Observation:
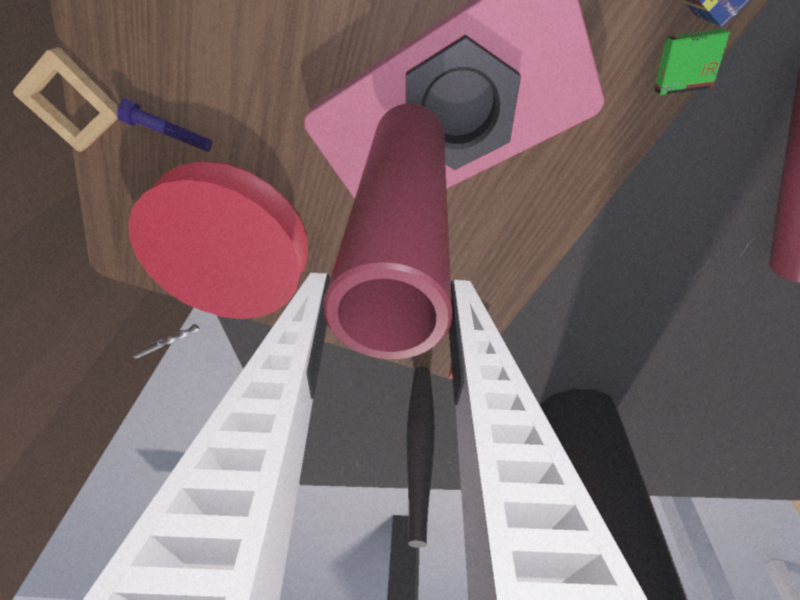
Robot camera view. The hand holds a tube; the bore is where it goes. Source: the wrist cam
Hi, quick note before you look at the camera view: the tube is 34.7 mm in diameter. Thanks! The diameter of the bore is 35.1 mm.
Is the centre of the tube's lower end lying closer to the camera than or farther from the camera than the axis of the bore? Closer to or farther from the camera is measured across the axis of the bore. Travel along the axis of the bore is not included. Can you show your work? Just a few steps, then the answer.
Leading end at (409, 140), bore at (459, 110)
Gap along the axis ≈ 9.6 mm
Pushed straight in, it lands at (410, 133)
Its miss has a component of 20.5 px farther from the camera
Scale that way ≈ 2.03 px/mm
Offset = 20.5 / 2.03 = 10.1 mm
=> Farther

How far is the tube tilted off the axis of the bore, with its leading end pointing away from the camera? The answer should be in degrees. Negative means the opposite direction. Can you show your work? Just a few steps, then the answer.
Leading end at (409, 140)
50 mm back along its center line: (403, 184)
If it were straight, that would be at (404, 186)
The difference has a component of 2.4 px closer to the camera
At about 2.26 px/mm, that's 2.4 / 2.26 = 1.1 mm
Its back end leans asin(1.1 / 50) = 1° that way, so its leading end points farther from the camera
=> 1

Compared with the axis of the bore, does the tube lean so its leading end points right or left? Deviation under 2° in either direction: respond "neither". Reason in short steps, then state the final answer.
Leading end at (409, 140)
50 mm back along its center line: (403, 184)
If it were straight, that would be at (404, 186)
The difference has a component of 0.2 px left
At about 2.43 px/mm, that's 0.2 / 2.43 = 0.1 mm
Its back end leans asin(0.1 / 50) = 0° that way
=> neither

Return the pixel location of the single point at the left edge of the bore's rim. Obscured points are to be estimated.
(424, 112)

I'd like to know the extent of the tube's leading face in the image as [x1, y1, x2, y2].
[375, 103, 444, 173]

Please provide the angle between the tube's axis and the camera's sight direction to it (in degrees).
20

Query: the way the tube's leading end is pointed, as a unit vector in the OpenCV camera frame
[0.07, -0.65, 0.76]
